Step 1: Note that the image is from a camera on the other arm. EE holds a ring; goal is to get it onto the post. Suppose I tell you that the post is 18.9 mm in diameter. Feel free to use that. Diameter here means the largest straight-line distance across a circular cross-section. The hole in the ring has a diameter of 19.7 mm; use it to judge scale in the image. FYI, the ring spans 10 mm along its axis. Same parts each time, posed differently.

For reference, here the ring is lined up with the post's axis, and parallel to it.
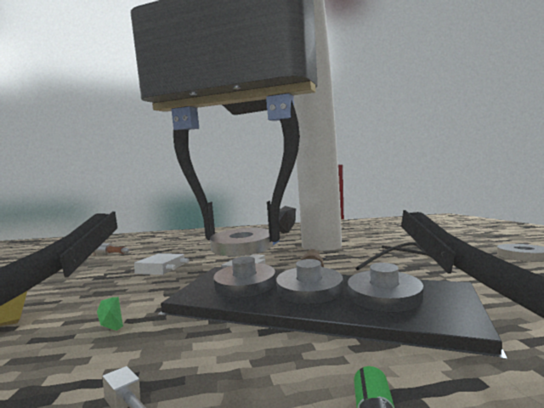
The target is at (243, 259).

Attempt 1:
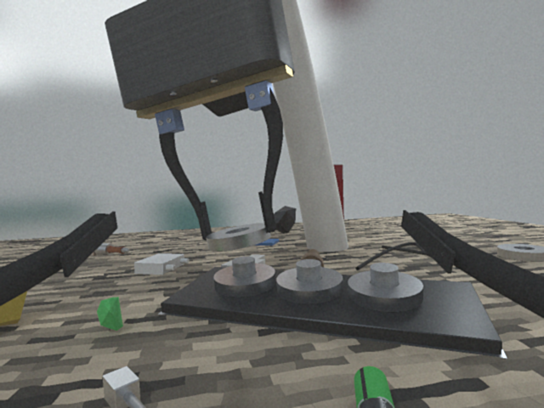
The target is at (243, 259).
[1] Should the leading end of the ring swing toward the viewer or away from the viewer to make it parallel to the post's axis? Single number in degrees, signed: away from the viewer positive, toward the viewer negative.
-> 4

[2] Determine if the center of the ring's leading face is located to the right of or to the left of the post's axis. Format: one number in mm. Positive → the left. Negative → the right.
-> 1.5

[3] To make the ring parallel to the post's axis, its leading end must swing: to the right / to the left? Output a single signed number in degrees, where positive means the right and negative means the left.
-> -7

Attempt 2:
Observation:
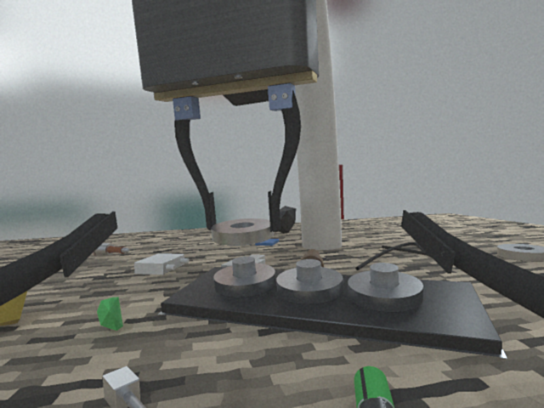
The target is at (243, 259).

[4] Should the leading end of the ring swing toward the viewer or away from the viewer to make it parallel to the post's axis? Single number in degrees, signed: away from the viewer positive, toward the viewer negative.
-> -1

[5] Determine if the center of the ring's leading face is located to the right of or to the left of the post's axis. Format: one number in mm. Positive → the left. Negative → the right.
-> -1.5

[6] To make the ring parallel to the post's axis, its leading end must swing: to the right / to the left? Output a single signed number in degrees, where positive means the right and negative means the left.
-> 0

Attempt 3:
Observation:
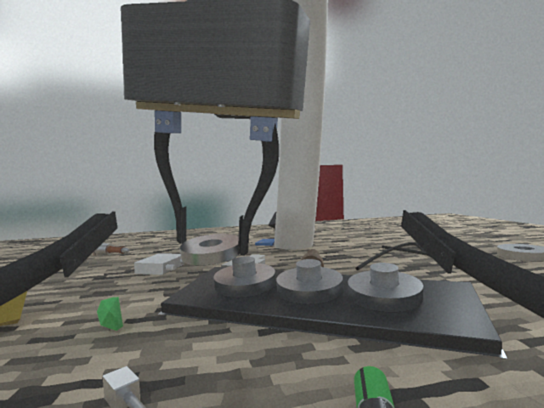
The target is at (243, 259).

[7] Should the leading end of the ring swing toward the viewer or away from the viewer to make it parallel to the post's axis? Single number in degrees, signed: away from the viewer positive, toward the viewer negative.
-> -3

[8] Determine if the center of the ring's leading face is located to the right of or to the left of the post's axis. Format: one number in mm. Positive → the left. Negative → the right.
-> 25.1

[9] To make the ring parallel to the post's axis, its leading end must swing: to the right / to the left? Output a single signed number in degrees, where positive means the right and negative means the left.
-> -1

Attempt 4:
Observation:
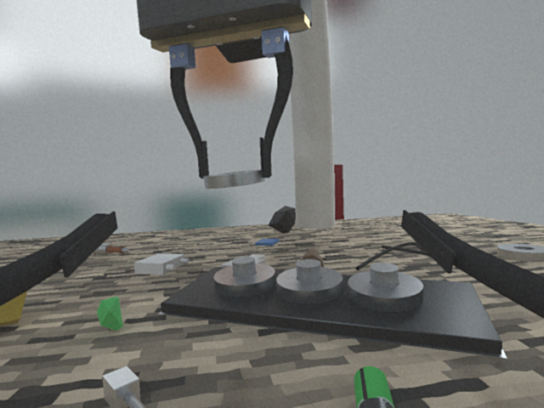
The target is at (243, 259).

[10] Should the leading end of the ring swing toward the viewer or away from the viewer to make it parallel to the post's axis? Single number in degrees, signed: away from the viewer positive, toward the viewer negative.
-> 1

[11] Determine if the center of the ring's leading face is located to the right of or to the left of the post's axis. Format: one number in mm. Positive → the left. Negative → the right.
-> 1.2

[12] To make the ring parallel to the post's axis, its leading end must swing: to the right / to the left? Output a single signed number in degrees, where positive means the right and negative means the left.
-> -3

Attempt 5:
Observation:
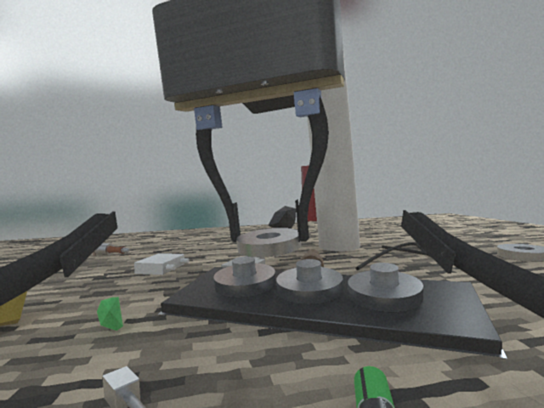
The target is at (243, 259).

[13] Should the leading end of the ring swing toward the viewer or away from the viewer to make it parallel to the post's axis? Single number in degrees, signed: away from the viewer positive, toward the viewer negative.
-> 1

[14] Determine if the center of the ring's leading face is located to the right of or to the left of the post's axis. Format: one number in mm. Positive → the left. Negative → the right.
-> -21.8

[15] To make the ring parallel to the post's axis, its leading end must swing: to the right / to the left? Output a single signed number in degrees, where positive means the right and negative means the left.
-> -1

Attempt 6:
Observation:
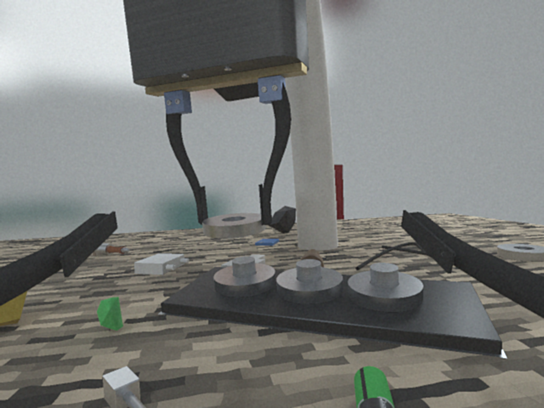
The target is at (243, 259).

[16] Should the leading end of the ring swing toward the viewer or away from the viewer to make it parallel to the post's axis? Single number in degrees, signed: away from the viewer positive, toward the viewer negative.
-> 0

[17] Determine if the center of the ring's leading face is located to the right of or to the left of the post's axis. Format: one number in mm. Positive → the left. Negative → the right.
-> 4.9

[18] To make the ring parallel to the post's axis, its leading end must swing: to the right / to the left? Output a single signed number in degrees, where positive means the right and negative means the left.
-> 0

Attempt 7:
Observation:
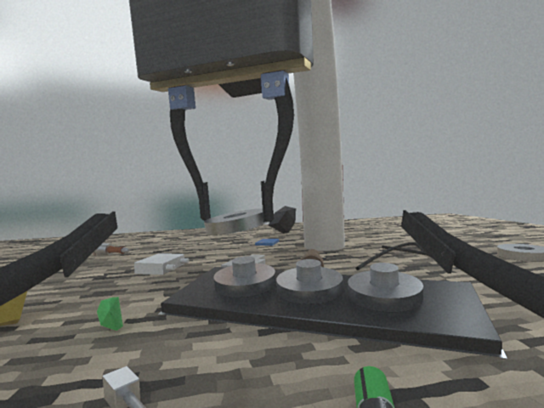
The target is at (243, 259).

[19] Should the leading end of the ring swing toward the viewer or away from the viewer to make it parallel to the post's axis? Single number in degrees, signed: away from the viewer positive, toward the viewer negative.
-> 3

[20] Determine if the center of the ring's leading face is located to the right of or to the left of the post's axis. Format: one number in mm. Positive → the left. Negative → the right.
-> 2.6

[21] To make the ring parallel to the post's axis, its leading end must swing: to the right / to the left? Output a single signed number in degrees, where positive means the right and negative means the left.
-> -6
